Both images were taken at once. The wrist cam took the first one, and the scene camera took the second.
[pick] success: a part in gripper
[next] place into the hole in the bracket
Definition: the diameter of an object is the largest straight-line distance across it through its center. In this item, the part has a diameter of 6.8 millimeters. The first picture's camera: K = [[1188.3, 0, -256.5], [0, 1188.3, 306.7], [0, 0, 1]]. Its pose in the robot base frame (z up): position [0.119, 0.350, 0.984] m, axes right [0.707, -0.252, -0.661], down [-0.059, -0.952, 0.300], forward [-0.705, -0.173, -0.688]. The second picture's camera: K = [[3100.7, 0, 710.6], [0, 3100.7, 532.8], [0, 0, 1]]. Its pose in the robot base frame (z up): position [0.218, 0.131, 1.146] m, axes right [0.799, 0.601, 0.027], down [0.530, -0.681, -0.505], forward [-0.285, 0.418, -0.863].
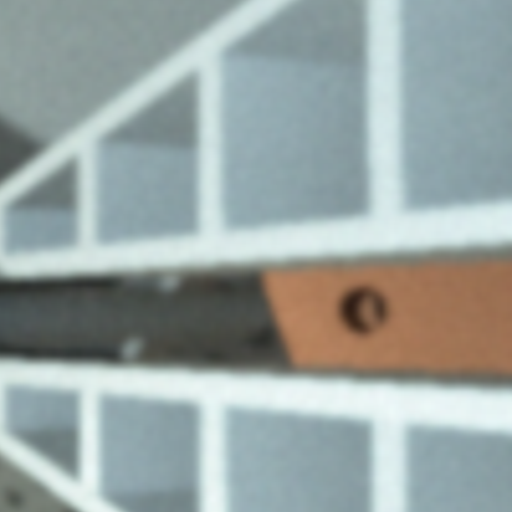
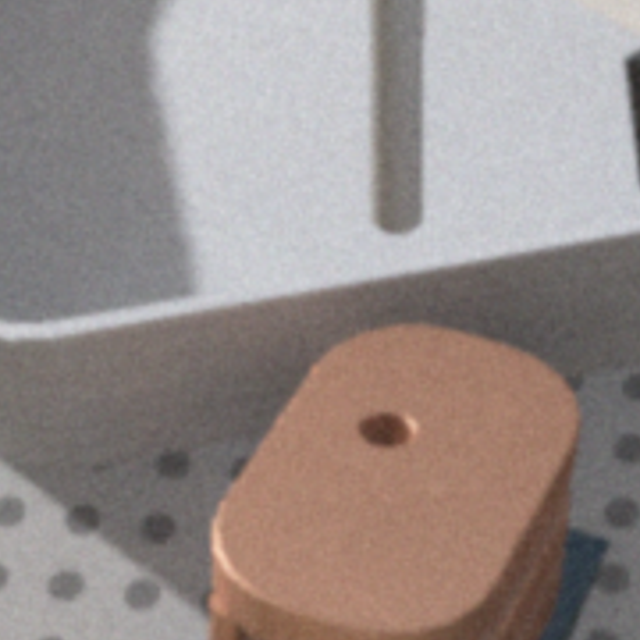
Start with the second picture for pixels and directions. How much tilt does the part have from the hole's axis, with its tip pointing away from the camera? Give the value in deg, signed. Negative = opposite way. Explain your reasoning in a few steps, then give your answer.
If it were straight, the part would be seen about 54° from end-on
It's seen about 56° from end-on
Its rear end leans 56 - 54 = 2° away from the camera, so its tip points toward the camera
Answer: -2

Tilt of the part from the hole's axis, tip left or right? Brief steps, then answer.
Tip at [396, 222]
30 mm back along its center line: [396, 20]
If it were straight, that would be at [411, 26]
The difference has a component of 15.7 px left
At about 8.18 px/mm, that's 15.7 / 8.18 = 1.9 mm
Its rear end leans asin(1.9 / 30) = 4° that way, so its tip points right
Answer: Right

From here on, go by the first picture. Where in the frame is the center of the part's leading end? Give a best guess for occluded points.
[250, 312]

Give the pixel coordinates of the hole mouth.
[362, 310]

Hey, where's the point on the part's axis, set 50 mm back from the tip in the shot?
[10, 318]

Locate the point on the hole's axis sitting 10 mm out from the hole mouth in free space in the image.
[334, 310]

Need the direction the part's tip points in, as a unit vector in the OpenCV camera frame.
[0.82, -0.01, 0.57]

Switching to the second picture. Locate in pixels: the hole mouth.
[386, 428]

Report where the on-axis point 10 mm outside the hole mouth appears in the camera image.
[390, 372]

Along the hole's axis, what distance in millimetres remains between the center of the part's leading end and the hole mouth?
34.8 mm

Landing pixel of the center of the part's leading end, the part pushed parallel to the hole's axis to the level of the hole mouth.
[381, 427]

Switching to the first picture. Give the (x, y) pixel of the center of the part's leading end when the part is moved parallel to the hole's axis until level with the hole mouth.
[359, 312]
